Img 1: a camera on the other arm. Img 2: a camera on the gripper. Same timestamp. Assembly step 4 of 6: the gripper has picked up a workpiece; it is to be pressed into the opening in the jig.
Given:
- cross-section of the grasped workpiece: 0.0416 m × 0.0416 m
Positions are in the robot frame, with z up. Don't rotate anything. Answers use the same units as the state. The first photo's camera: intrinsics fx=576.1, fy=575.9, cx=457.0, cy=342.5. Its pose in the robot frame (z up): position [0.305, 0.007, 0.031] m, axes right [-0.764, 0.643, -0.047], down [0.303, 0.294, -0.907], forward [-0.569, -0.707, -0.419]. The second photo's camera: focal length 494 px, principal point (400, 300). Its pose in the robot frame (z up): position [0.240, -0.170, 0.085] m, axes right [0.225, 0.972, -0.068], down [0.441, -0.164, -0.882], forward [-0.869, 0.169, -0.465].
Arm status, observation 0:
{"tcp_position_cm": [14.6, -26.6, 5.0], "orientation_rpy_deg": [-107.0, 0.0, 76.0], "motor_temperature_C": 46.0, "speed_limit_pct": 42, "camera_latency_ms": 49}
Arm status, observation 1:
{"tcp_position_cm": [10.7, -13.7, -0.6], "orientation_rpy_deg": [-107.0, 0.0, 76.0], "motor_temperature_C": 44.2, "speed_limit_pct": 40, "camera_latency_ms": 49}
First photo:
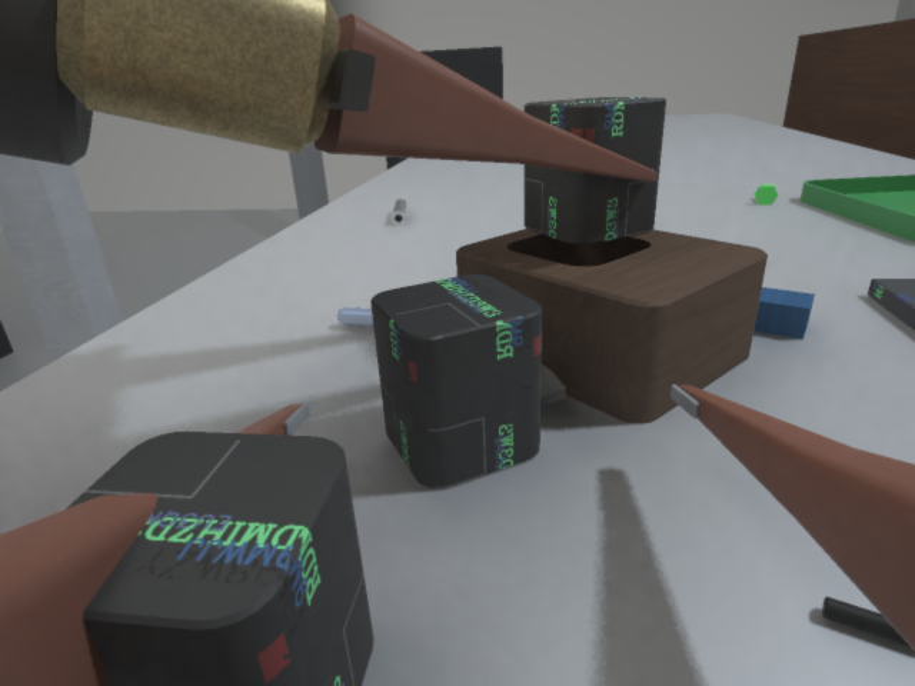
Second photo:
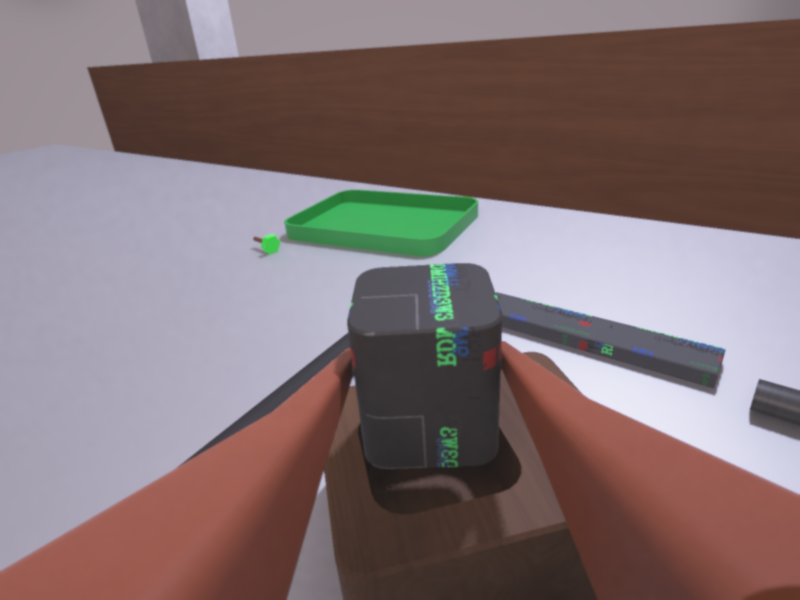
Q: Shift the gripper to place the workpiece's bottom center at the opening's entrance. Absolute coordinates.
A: [11.2, -13.7, -1.2]
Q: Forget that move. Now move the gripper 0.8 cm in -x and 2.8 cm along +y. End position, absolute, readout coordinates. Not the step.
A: [9.9, -10.9, -0.6]
